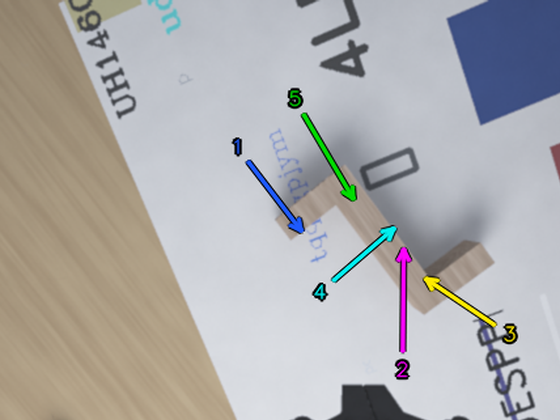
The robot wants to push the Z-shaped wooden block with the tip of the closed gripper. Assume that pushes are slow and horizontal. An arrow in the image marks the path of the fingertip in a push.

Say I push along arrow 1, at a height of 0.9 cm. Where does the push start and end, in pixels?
From (248, 162) to (301, 230)

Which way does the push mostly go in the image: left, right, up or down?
down

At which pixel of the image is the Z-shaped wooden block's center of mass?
(380, 240)

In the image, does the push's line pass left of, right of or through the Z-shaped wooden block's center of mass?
Left of it

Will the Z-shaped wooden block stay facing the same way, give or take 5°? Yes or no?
No
